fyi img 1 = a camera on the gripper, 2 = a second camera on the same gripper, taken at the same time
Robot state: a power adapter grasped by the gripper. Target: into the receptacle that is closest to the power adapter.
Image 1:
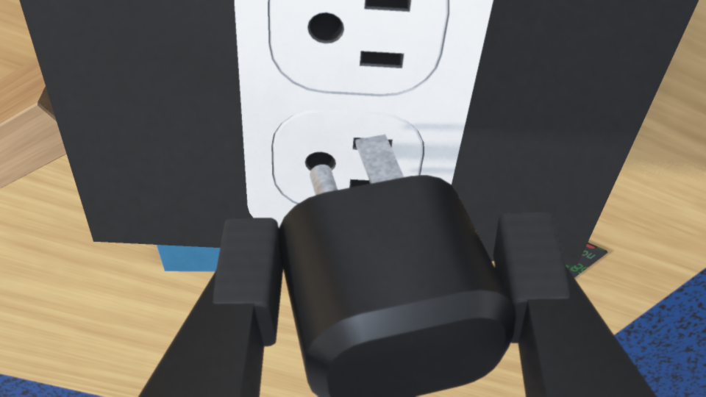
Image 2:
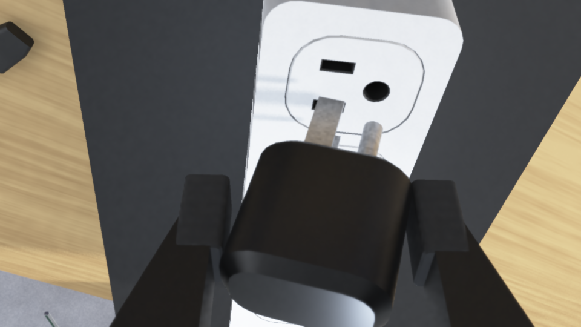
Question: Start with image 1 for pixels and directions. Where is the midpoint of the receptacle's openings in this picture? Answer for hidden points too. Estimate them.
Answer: (347, 164)
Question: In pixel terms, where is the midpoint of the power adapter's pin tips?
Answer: (347, 166)
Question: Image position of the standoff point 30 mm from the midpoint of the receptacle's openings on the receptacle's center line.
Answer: (344, 272)
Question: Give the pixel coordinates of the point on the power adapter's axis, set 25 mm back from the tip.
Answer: (377, 250)
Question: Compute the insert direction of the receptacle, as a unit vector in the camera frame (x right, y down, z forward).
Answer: [0.01, -0.73, 0.68]
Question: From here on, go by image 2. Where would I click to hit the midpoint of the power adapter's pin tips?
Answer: (350, 121)
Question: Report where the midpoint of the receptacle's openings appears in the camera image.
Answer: (353, 89)
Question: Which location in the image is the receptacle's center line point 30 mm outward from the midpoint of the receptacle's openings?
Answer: (361, 179)
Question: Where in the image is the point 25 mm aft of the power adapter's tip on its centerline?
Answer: (328, 201)
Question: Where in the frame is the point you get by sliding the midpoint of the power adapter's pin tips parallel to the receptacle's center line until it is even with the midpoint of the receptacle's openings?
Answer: (349, 105)
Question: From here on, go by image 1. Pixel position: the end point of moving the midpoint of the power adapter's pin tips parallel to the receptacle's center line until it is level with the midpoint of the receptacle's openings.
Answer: (348, 146)
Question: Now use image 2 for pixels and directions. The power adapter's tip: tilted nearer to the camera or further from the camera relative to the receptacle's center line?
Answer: nearer
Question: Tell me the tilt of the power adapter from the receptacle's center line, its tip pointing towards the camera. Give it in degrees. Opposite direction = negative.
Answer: 2
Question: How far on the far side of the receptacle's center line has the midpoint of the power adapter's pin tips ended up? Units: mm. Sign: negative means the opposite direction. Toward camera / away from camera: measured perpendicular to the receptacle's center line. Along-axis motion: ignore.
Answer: 5.1
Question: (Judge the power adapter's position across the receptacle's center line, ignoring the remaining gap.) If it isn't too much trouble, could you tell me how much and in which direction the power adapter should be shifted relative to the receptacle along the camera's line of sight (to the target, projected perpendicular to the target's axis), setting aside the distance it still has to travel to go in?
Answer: 5.1 mm toward the camera
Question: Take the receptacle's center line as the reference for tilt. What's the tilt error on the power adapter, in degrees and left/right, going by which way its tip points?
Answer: 14° right
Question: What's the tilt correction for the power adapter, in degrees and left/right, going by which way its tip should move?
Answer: 14° left
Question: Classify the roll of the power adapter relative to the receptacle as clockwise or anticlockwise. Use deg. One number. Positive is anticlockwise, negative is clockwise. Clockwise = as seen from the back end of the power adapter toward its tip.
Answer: 6
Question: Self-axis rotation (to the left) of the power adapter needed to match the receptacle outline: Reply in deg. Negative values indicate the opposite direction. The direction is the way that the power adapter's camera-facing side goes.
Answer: -6
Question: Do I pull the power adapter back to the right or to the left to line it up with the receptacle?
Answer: right
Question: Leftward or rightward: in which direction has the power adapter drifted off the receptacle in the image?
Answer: Leftward
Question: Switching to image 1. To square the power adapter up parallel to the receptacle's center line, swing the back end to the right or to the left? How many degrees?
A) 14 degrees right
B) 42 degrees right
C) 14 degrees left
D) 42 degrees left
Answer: C
